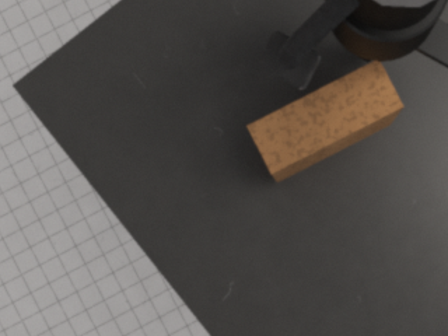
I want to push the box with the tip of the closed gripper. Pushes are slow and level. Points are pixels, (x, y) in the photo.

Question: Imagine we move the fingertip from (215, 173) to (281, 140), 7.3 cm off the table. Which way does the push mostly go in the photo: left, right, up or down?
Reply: right

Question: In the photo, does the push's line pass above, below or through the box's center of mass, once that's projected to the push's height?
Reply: Through it

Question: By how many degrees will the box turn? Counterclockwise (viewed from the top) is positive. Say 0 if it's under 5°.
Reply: 0
